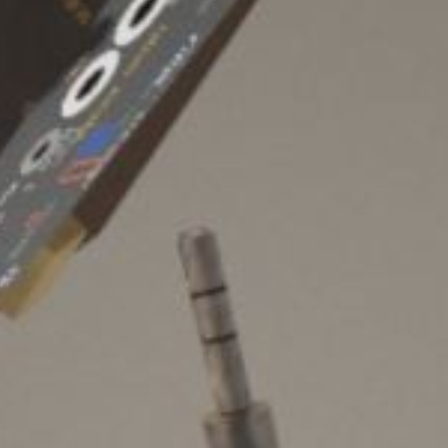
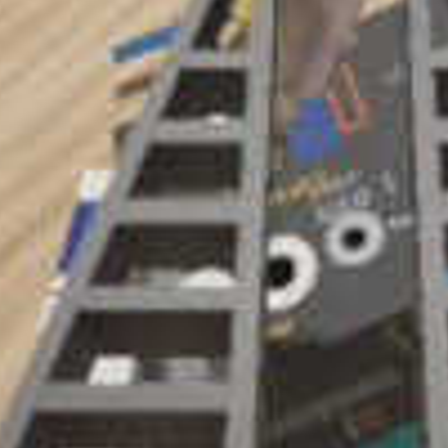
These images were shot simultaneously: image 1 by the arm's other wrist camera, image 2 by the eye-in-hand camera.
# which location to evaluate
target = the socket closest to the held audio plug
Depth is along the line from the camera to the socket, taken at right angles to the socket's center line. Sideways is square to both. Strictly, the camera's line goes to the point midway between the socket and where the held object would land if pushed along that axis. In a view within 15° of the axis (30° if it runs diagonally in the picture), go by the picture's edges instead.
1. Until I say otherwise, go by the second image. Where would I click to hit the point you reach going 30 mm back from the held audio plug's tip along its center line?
[290, 60]
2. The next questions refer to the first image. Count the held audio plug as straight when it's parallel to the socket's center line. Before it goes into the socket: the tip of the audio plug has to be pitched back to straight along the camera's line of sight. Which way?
Away from the lens
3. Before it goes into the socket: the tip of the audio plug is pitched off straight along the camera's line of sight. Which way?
Toward the lens
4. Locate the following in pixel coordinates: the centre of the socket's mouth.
[89, 84]
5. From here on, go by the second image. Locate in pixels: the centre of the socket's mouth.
[278, 272]
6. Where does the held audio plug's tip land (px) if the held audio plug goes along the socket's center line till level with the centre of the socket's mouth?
[296, 284]
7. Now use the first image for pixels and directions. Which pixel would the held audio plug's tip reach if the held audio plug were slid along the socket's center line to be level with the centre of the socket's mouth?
[73, 95]
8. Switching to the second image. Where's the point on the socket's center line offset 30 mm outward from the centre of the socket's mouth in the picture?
[213, 173]
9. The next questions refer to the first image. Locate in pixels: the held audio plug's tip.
[194, 229]
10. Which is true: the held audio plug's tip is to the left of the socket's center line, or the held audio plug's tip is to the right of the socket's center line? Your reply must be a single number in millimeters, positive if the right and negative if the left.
-2.9
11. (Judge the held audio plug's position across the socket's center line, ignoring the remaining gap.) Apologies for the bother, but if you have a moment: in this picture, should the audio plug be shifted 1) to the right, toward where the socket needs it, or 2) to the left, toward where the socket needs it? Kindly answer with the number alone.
1
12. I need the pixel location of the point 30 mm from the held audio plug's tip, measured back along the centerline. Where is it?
[235, 411]
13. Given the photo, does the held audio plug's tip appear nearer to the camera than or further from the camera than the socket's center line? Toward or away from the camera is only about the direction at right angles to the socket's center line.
nearer
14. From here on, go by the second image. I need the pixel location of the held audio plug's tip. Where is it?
[241, 200]
